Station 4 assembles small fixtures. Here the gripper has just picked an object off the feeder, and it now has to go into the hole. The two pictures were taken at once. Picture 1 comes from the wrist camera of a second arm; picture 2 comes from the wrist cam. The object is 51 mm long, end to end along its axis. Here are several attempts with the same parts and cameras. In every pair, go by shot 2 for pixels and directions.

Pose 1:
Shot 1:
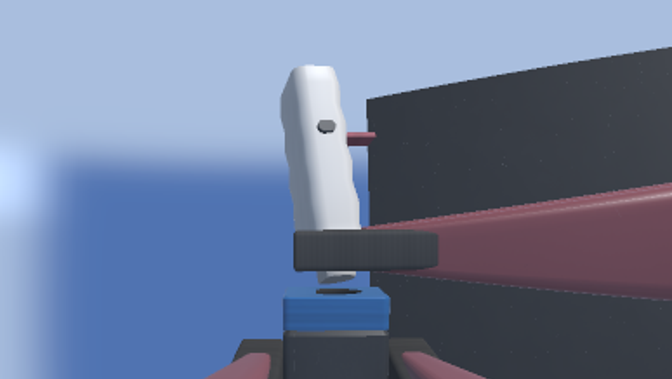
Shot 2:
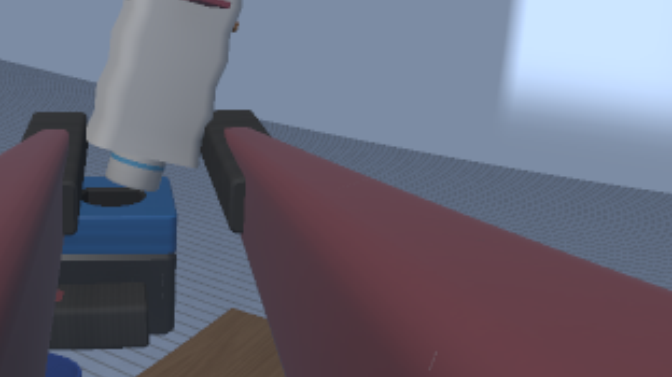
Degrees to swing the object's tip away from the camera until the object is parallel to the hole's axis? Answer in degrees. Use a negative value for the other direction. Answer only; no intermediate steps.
8
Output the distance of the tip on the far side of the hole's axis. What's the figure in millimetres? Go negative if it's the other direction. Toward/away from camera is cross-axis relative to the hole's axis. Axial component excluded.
-0.1
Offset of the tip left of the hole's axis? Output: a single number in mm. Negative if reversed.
-3.5
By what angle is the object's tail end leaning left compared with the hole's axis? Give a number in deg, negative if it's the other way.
-16
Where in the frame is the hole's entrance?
(111, 195)
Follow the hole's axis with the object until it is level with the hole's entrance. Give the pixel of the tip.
(131, 195)

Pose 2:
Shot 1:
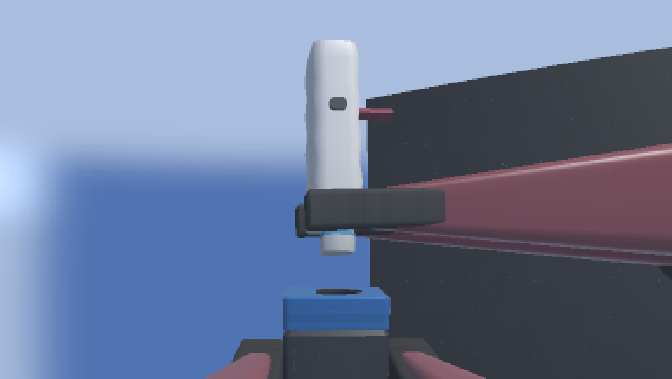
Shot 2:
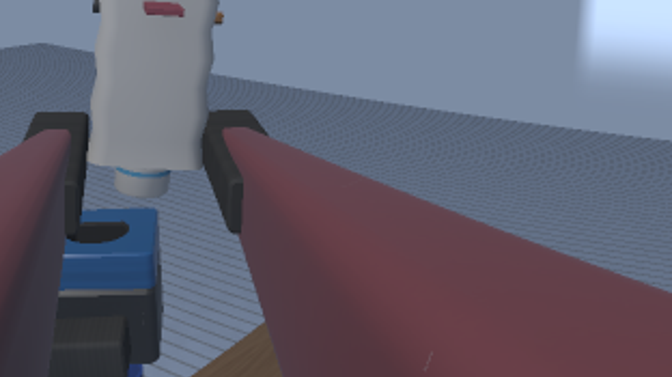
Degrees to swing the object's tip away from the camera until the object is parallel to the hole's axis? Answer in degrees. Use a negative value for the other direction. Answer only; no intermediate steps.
0
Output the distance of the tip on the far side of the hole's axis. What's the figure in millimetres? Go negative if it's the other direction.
-1.2
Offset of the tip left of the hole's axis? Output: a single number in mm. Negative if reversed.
-8.9
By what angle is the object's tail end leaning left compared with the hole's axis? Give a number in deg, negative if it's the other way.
-8
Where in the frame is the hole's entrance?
(96, 230)
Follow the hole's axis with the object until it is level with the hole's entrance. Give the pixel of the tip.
(143, 229)

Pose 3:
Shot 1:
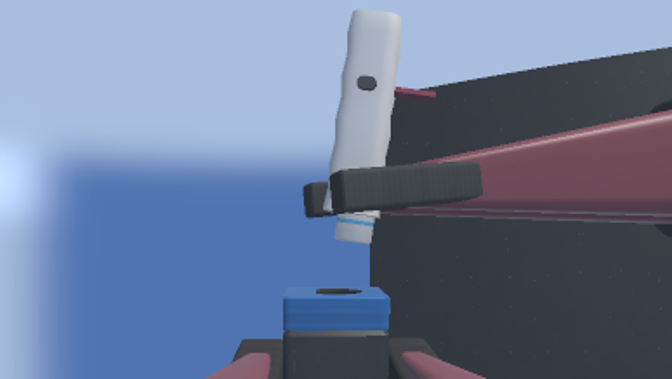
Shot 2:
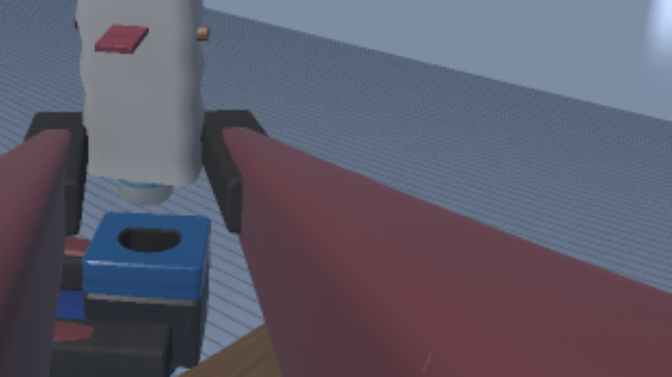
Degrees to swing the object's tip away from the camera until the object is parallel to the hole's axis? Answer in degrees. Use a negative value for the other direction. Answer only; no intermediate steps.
-8
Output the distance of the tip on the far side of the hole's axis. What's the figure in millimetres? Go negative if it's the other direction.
-3.0
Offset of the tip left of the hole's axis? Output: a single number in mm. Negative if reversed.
0.6
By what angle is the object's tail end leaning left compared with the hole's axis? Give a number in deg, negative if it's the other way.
1
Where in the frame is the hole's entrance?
(149, 237)
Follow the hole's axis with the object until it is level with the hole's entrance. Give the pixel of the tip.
(146, 244)

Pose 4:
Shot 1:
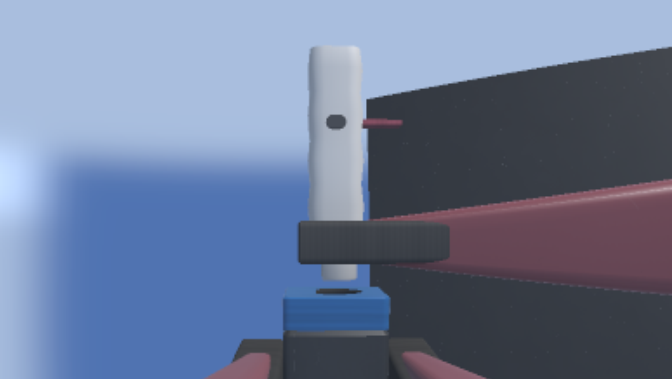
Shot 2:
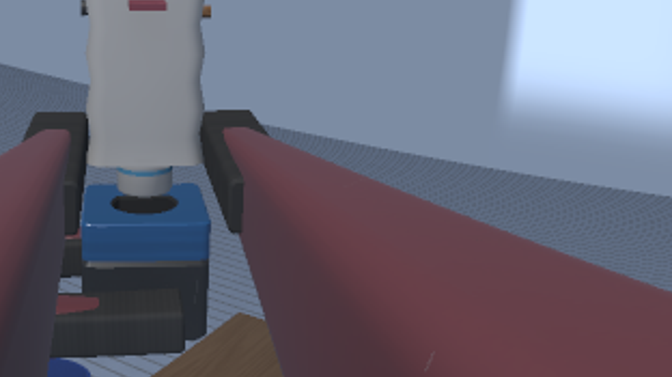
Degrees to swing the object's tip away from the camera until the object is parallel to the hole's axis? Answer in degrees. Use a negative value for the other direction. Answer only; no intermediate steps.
0
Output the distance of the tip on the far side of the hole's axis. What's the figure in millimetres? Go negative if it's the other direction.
0.0
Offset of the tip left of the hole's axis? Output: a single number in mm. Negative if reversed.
0.0
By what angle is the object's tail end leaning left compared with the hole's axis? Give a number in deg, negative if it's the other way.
0
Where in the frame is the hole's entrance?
(144, 202)
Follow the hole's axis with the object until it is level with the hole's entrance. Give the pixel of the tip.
(144, 202)

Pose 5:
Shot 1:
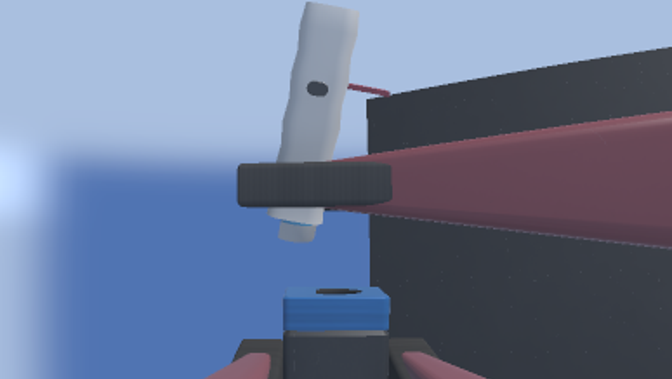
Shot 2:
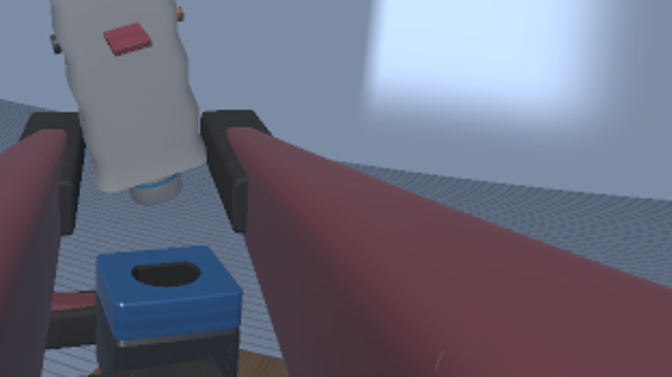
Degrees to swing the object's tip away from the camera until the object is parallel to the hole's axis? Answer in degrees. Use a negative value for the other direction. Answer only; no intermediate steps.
-14
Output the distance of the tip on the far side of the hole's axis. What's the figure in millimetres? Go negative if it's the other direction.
9.4
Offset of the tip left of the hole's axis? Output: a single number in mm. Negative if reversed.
2.0
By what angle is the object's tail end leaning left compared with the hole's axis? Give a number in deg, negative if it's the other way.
12
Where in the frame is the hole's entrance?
(166, 272)
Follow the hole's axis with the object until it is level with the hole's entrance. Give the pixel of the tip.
(155, 251)

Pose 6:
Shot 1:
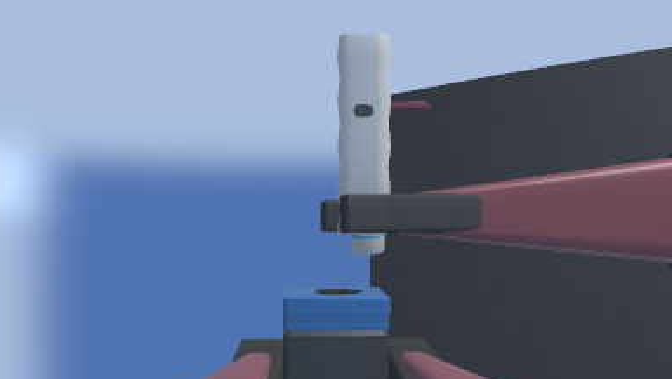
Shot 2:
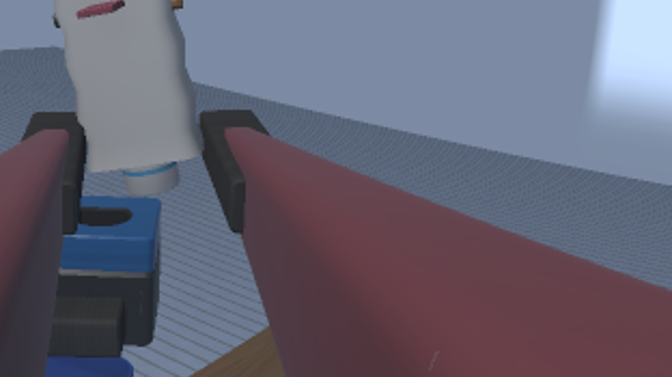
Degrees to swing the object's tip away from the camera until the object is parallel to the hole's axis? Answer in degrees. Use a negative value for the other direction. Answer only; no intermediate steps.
2
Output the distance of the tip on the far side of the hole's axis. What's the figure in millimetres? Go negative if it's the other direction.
-8.5
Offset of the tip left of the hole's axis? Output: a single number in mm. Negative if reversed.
-10.0
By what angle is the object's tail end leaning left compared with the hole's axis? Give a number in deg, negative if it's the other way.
11
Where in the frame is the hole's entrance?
(101, 214)
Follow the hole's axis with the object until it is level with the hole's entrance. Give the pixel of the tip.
(153, 230)
